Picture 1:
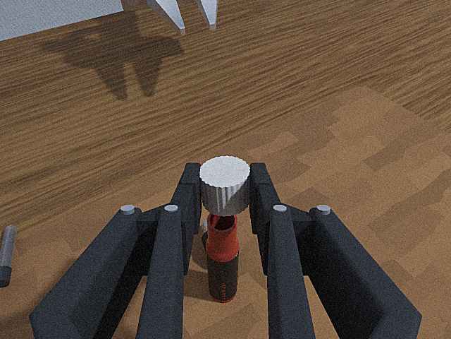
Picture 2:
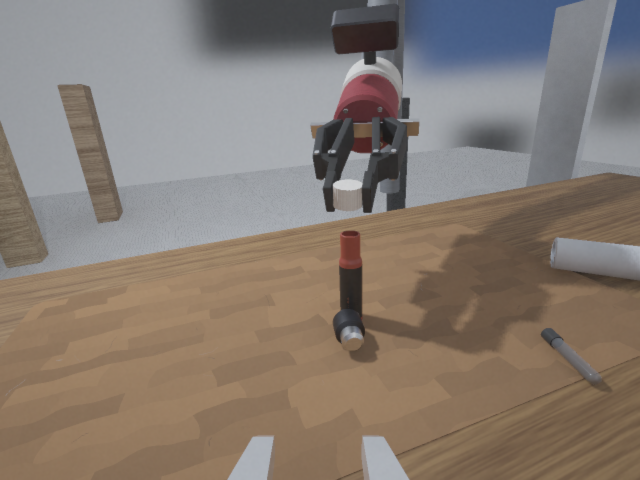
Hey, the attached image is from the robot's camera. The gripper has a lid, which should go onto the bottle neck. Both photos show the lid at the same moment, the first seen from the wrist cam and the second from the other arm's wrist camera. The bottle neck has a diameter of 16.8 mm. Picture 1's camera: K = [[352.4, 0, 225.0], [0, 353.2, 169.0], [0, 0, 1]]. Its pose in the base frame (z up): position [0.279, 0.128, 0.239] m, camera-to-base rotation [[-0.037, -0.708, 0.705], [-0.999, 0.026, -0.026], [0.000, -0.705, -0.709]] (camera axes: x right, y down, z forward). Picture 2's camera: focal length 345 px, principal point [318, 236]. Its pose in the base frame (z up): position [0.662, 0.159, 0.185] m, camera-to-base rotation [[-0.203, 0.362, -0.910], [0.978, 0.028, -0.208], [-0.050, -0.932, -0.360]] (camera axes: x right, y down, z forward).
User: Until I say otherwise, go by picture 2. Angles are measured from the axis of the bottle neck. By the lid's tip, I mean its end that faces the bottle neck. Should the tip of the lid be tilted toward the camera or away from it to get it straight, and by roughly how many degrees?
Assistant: Toward the camera, 8°

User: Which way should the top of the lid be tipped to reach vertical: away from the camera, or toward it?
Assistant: away

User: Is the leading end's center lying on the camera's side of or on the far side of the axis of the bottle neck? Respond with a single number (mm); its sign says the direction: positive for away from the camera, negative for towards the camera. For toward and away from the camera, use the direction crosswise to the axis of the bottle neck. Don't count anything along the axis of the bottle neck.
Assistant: 5

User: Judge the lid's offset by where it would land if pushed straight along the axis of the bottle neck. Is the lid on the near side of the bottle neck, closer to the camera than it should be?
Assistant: No

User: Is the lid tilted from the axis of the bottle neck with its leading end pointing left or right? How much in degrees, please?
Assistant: 2° left

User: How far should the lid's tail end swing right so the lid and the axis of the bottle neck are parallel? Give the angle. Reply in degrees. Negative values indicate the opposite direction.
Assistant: -2

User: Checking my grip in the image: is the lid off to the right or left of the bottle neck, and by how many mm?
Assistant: Left, 1 mm

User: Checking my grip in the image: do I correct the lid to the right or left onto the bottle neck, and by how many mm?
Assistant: Right, 1 mm

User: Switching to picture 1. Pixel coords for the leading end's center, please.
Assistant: [226, 199]

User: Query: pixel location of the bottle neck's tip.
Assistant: [222, 219]

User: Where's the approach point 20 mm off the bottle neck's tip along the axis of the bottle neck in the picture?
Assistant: [221, 195]

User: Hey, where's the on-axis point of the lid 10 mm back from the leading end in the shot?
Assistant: [225, 183]

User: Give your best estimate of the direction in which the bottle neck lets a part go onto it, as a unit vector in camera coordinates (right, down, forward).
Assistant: [0.00, 0.71, 0.71]

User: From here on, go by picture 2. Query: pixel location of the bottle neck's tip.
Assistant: [350, 233]

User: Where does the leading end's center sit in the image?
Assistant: [347, 205]

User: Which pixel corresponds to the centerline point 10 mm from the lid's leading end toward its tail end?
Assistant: [347, 193]

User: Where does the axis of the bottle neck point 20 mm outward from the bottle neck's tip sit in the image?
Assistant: [349, 210]

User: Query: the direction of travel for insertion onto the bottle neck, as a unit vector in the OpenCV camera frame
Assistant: [0.05, 0.93, 0.36]

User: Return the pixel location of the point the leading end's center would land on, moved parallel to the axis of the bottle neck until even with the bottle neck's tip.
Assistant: [348, 231]

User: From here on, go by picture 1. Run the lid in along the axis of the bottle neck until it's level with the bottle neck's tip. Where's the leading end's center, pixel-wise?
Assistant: [226, 226]

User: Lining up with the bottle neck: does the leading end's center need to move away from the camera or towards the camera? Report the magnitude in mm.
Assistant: 5 mm away

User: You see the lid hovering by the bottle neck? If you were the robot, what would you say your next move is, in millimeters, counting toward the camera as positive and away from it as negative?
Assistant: -5 mm

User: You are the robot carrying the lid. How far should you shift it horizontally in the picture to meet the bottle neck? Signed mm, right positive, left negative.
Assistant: -2 mm

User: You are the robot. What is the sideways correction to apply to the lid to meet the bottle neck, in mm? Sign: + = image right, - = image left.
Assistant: -2 mm
